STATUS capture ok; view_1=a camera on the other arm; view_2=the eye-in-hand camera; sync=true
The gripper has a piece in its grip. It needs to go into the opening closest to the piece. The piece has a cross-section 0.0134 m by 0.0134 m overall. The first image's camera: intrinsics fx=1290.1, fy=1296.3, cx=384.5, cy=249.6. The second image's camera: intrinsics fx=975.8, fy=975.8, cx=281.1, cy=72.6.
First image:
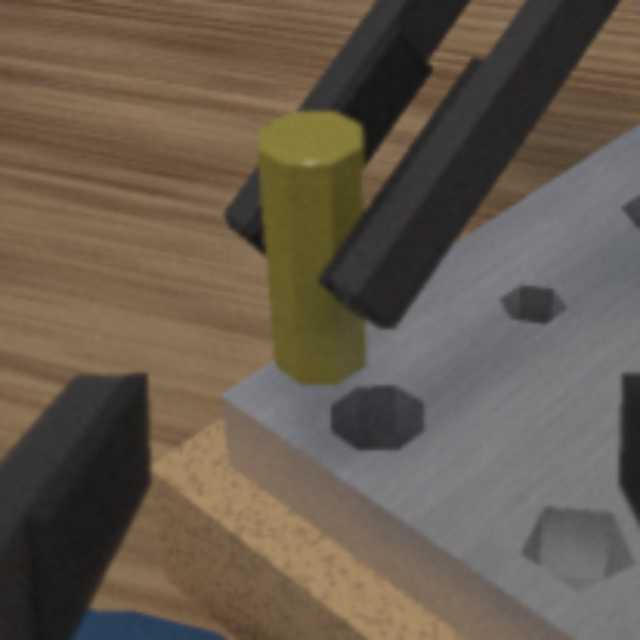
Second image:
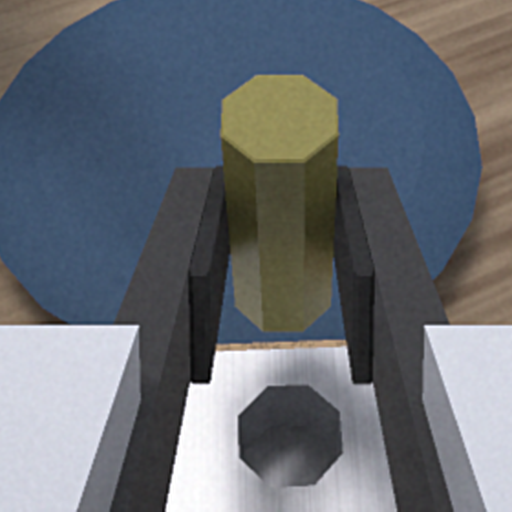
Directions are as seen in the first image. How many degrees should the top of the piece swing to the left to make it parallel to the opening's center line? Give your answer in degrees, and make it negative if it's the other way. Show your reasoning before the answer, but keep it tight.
Leading end at (321,355)
30 mm back along its center line: (313,183)
If it were straight, that would be at (313,182)
The difference has a component of 0.0 px to the left
At about 7.45 px/mm, that's 0.0 / 7.45 = 0.0 mm
Its top leans asin(0.0 / 30) = 0° that way
Answer: 0

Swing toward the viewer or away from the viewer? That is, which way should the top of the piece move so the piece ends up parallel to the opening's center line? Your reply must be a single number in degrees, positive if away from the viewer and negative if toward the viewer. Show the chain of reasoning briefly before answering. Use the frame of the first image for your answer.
If it were straight, the piece would be seen about 50° from end-on
It's seen about 50° from end-on
Its top leans 50 - 50 = 0°
Answer: 0

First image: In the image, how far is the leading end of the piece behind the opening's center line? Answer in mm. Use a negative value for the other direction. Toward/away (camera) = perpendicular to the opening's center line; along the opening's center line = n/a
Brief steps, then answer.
The first image: leading end at (321,355), opening at (377,417)
The second image: leading end at (283,290), opening at (289,434)
Let g be the gap along the axis, d the offset away from the first image's camera, and s the offset to the right in the first image
s ≈ -8.3 mm
In the first image it looks 9.2 mm out along the axis: 0.74 g + 0.67 d + 0.02 s = 9.2
In the second image it looks 19.2 mm out along the axis: 0.4 g - 0.6 d - 0.69 s = 19.2
Solving: g = 20.6 mm, d = -8.7 mm
Answer: -8.7

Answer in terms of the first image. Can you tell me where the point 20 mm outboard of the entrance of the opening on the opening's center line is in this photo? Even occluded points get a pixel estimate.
(376,319)

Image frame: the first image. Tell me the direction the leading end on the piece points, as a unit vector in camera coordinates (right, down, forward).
[0.01, 0.81, 0.58]

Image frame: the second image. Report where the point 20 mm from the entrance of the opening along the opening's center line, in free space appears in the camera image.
(290,370)

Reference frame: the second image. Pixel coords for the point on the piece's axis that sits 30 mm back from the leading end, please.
(280,156)

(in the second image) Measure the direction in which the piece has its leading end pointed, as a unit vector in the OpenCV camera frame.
[0.01, 0.70, 0.72]

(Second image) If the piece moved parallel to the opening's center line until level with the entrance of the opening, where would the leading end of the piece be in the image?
(283,359)

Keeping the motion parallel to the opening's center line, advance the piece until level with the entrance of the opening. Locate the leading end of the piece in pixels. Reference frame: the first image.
(327,457)

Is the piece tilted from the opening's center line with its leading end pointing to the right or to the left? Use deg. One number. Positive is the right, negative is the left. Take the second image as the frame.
0

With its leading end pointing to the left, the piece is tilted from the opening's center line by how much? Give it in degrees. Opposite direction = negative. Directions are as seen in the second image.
0
